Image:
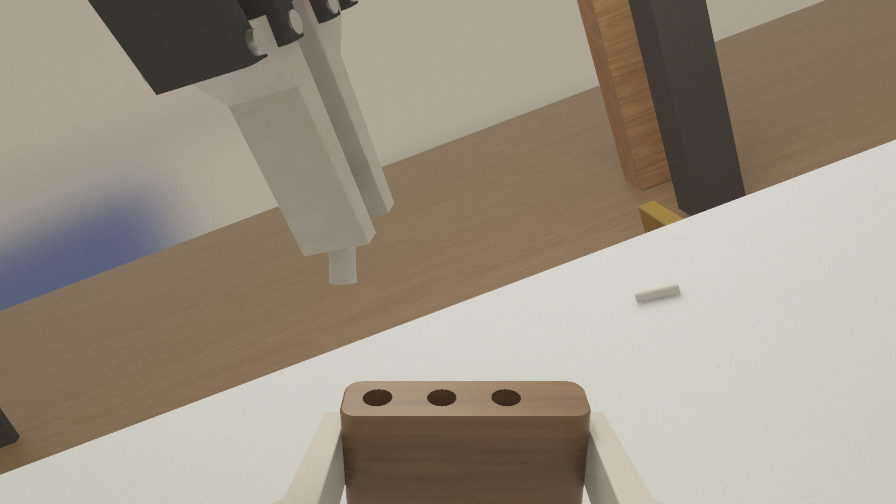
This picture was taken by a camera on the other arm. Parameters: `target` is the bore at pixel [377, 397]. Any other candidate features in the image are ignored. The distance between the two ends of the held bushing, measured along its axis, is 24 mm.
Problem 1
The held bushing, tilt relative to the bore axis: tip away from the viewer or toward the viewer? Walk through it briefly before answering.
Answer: If it were straight, the held bushing would be seen about 66° from end-on
It's seen about 79° from end-on
Its back end leans 79 - 66 = 13° away from the viewer, so its tip points toward the viewer
=> Toward
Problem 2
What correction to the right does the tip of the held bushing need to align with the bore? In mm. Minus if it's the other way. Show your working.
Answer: Tip at [343, 282], bore at [377, 397]
Gap along the axis ≈ 28.7 mm
Pushed straight in, it lands at [349, 385]
Its miss has a component of 27.2 px to the left
Scale that way ≈ 4.05 px/mm
Offset = 27.2 / 4.05 = 6.7 mm
=> 6.7
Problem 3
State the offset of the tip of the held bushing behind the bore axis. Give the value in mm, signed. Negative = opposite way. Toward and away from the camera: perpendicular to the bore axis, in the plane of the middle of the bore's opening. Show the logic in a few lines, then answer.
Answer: Tip at [343, 282], bore at [377, 397]
Gap along the axis ≈ 28.7 mm
Pushed straight in, it lands at [349, 385]
Its miss has a component of 14.0 px away from the viewer
Scale that way ≈ 2.25 px/mm
Offset = 14.0 / 2.25 = 6.2 mm
=> 6.2
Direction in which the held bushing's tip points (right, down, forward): [0.01, 0.99, 0.14]
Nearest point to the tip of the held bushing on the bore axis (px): [372, 291]
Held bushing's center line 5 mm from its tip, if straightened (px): [341, 262]
